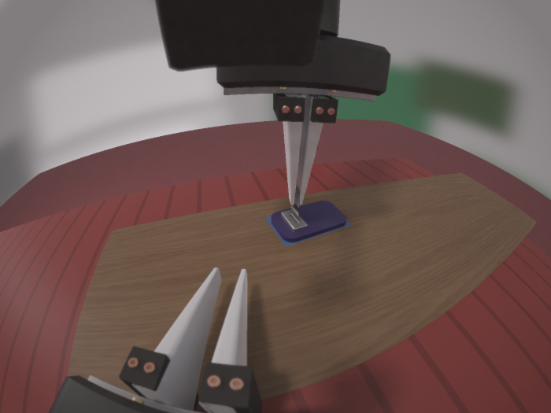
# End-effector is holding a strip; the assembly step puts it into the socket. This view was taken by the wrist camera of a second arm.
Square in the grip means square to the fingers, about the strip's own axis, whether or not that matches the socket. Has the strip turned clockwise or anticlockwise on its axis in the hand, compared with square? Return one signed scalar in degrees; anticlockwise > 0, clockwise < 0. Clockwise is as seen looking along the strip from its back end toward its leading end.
19
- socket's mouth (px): (294, 218)
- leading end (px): (294, 211)
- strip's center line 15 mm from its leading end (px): (295, 198)
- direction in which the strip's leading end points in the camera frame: [-0.03, 0.78, 0.62]
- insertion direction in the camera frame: [-0.04, 0.79, 0.61]
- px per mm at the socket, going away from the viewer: 0.6
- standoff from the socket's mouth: 8.2 mm
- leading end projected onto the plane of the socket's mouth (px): (294, 218)
